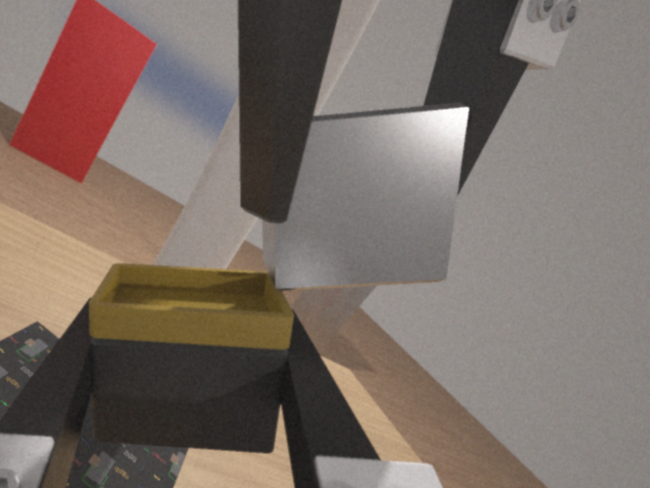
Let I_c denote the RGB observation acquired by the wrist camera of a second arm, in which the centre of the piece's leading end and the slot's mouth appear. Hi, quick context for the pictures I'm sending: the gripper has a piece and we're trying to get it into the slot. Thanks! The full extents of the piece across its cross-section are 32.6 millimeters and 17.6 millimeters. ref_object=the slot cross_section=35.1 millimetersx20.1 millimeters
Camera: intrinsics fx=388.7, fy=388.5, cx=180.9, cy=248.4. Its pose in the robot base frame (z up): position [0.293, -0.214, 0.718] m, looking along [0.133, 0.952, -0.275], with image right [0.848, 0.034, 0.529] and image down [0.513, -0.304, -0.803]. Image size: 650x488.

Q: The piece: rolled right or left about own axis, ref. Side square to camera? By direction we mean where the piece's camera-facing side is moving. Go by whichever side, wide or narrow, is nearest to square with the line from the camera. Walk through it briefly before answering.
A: Across its leading end, its midline runs from [273, 276] to [417, 268]
Square to the camera, that would run from [273, 268] to [425, 276]
So it's rolled about 19° right
=> Right

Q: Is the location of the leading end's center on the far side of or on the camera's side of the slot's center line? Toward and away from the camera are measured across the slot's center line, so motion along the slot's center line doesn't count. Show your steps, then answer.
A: Leading end at [344, 272], slot at [191, 286]
Gap along the axis ≈ 3.4 mm
Pushed straight in, it lands at [341, 286]
Its miss has a component of 19.5 px away from the camera
Scale that way ≈ 1.74 px/mm
Offset = 19.5 / 1.74 = 11.2 mm
=> Far side

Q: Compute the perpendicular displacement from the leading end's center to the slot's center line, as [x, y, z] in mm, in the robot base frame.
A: [-28.9, -4.1, -16.4]

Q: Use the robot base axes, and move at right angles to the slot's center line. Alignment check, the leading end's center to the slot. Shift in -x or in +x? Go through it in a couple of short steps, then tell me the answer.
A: Move right ≈ -31.5 mm, along [0.85, -0.22, 0.48]
Move away from the camera ≈ -11.3 mm, along [0.19, 0.98, 0.11]
x: -31.5 × 0.85 + -11.3 × 0.19 = -28.9 mm
=> -x

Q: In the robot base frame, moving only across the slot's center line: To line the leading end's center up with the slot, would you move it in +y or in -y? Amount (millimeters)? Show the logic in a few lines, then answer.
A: Move right ≈ -31.5 mm, along [0.85, -0.22, 0.48]
Move away from the camera ≈ -11.3 mm, along [0.19, 0.98, 0.11]
y: -31.5 × -0.22 + -11.3 × 0.98 = -4.1 mm
=> -y, 4.1 mm

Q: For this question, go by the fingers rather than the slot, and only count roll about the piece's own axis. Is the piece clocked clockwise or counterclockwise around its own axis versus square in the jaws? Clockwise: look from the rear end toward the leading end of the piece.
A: Clockwise

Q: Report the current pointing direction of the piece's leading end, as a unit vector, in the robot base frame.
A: [0.60, 0.00, -0.80]

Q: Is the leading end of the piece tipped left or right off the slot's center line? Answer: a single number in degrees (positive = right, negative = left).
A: +7

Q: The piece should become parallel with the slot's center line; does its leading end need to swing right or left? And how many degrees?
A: Left, 7 degrees

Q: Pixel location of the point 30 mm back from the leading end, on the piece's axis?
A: [350, 129]

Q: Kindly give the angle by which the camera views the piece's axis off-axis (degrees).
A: 69 degrees

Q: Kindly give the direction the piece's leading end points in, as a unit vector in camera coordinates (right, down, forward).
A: [0.09, 0.95, 0.30]

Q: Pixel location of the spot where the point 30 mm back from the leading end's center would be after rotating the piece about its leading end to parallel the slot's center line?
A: [370, 129]
